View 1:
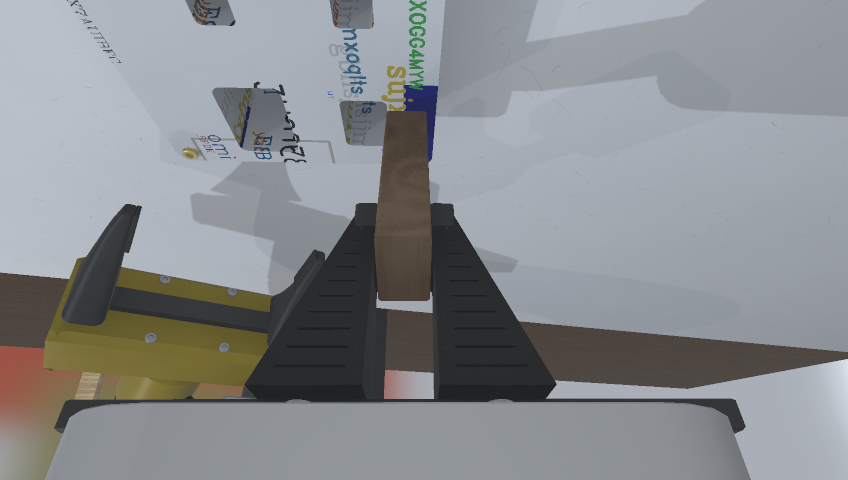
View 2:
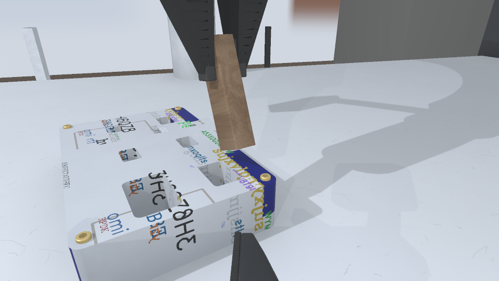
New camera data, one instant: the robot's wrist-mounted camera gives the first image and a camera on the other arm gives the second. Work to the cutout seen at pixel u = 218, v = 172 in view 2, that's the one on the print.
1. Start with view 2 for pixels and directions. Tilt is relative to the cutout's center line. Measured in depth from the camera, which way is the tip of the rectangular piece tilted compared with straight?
Toward the camera
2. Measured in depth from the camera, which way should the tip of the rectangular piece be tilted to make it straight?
Away from the camera
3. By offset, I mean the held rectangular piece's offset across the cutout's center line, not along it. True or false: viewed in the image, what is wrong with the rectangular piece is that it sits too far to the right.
True
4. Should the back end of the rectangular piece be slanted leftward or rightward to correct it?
It should be slanted rightward.
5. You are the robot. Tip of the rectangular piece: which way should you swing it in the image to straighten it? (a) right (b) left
b
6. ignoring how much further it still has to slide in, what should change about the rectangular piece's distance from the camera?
make it closer
